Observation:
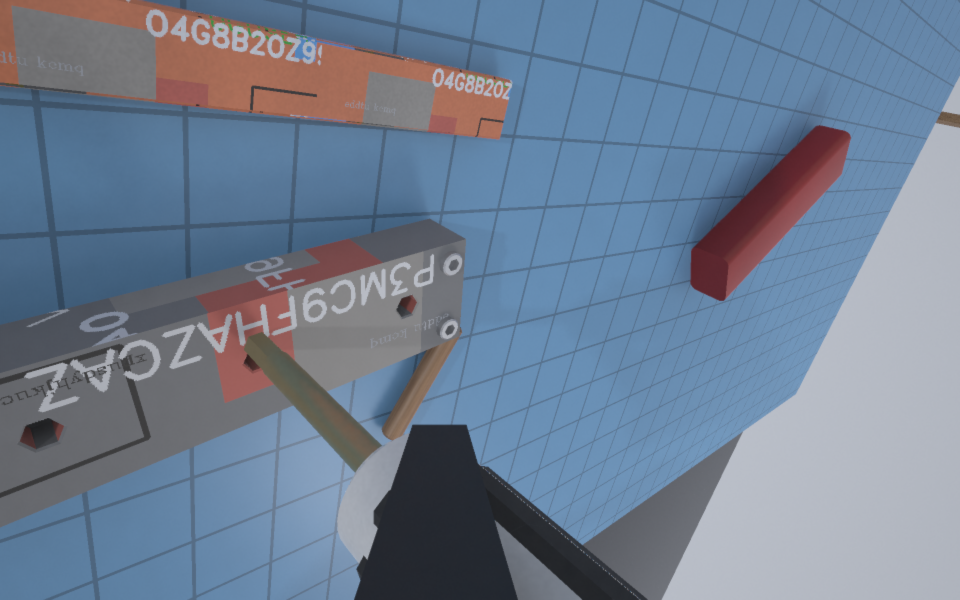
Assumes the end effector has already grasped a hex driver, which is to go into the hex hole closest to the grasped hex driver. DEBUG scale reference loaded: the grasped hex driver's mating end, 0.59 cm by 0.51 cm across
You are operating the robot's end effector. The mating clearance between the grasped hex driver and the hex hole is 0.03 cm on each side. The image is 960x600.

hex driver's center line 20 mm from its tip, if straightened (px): (299, 393)
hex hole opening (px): (259, 358)
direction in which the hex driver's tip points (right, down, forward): [-0.66, -0.37, 0.65]
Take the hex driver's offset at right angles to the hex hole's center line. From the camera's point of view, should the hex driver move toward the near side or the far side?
Toward the far side.
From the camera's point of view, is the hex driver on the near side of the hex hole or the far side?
The near side.
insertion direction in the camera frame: [-0.65, -0.43, 0.62]
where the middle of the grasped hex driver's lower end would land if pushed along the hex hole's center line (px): (252, 338)
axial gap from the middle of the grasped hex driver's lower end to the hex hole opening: 2 mm
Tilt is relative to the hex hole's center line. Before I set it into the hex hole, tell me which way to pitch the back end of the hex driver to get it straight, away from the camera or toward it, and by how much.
Away from the camera by 3.4°
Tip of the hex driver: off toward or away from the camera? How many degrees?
Away, 3.4°
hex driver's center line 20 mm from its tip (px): (299, 387)
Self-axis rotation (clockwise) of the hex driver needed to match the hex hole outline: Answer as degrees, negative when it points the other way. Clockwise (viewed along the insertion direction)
1.9
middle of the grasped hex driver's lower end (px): (256, 343)
